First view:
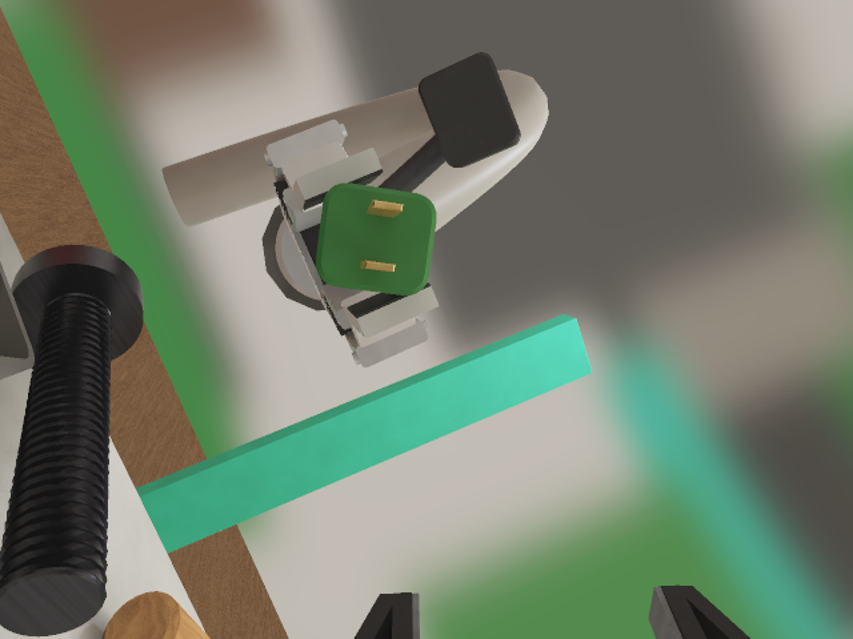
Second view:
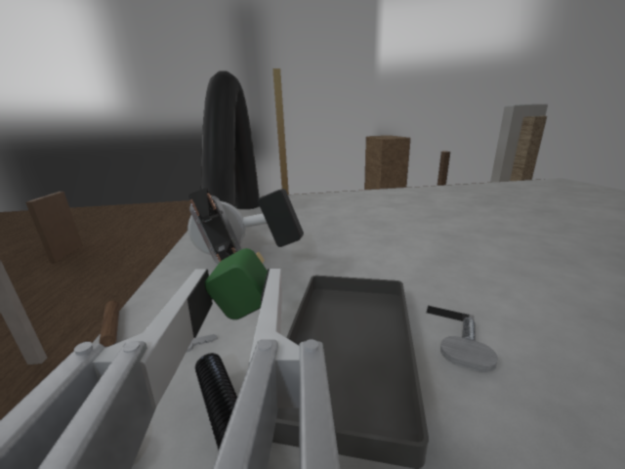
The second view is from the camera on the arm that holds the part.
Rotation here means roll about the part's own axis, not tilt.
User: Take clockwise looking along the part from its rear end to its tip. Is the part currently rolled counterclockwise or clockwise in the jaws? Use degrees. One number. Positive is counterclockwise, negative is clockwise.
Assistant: 31
